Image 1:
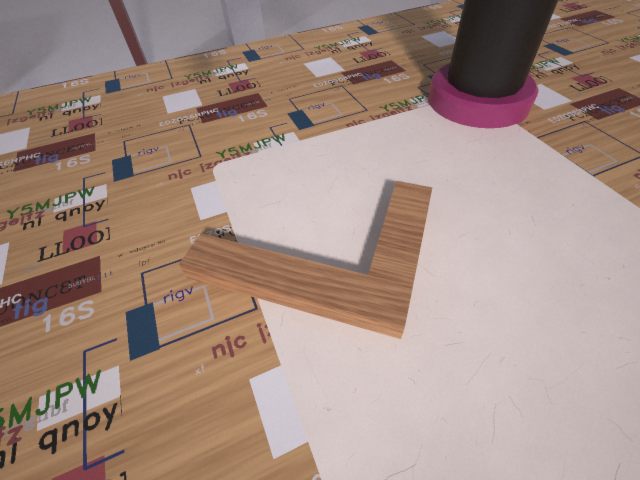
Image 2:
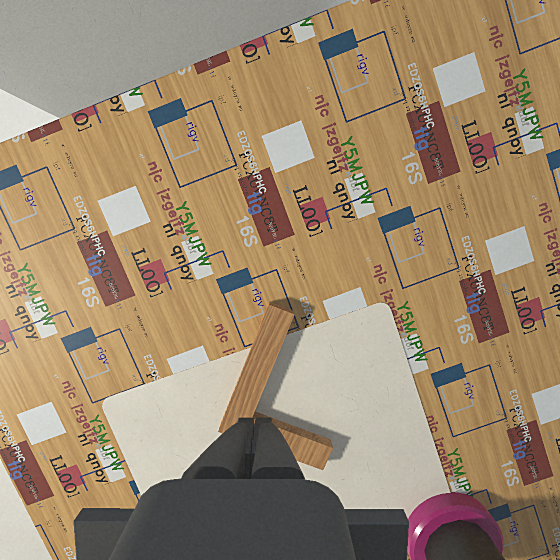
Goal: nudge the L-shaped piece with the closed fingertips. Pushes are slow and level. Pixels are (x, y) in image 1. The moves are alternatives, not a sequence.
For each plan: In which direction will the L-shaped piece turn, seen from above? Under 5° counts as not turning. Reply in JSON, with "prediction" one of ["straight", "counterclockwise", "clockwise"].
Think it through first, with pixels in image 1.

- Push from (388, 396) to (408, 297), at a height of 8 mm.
Center of mass: (337, 262)
Looking along the push, its line passes 43 mm right of the center of mass.
Pushing on the right turns it counterclockwise.
Answer: {"prediction": "counterclockwise"}

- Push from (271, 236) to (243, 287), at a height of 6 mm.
Center of mass: (337, 262)
Looking along the push, its line passes 45 mm right of the center of mass.
Pushing on the right turns it counterclockwise.
Answer: {"prediction": "counterclockwise"}

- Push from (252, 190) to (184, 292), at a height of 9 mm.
Center of mass: (337, 262)
Looking along the push, its line passes 74 mm right of the center of mass.
Pushing on the right turns it counterclockwise.
Answer: {"prediction": "counterclockwise"}

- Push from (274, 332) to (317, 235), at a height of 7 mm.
Center of mass: (337, 262)
Looking along the push, its line passes 18 mm left of the center of mass.
Pushing on the left turns it clockwise.
Answer: {"prediction": "clockwise"}

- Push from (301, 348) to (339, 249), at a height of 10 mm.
Center of mass: (337, 262)
Looking along the push, its line passes 1 mm left of the center of mass.
That leaves almost no lever to turn it.
Answer: {"prediction": "straight"}

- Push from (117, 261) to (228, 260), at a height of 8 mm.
Center of mass: (337, 262)
Looking along the push, its line passes 1 mm left of the center of mass.
That leaves almost no lever to turn it.
Answer: {"prediction": "straight"}

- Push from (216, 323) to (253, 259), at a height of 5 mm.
Center of mass: (337, 262)
Looking along the push, its line passes 50 mm left of the center of mass.
Pushing on the left turns it clockwise.
Answer: {"prediction": "clockwise"}

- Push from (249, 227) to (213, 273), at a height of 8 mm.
Center of mass: (337, 262)
Looking along the push, its line passes 62 mm right of the center of mass.
Pushing on the right turns it counterclockwise.
Answer: {"prediction": "counterclockwise"}
